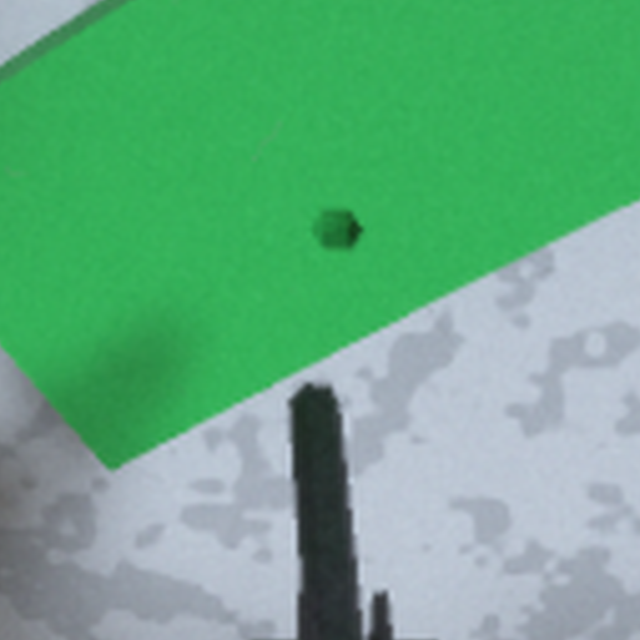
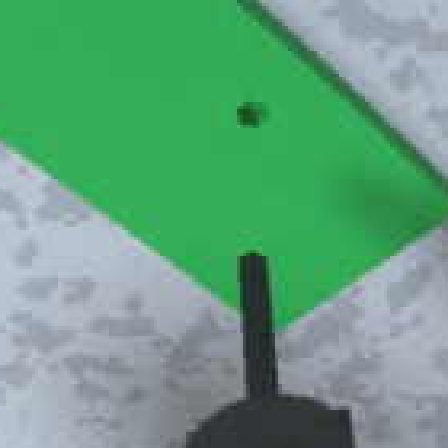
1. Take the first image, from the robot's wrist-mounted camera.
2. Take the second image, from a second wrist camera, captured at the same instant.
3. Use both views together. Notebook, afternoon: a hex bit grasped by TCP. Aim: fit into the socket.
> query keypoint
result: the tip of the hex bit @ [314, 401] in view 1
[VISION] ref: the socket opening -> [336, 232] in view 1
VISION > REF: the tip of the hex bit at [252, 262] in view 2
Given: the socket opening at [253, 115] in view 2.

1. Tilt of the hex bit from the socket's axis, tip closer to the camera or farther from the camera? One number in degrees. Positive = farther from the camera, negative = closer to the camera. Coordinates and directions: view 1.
-4

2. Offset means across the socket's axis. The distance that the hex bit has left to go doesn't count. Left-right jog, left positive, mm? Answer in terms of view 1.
-2.6 mm

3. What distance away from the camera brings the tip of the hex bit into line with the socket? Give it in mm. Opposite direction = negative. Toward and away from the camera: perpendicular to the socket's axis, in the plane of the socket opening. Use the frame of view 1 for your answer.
0.7

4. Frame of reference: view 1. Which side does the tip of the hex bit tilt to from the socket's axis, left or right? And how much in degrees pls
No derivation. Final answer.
2° left

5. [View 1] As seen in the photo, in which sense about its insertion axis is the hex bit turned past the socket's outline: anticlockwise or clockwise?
clockwise
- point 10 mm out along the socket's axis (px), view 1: [338, 277]
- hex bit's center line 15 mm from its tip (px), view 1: [323, 510]
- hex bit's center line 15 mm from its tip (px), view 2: [258, 332]
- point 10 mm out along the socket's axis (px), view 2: [253, 149]
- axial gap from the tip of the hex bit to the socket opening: 34.3 mm
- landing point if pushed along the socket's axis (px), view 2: [253, 129]
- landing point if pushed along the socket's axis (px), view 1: [311, 226]
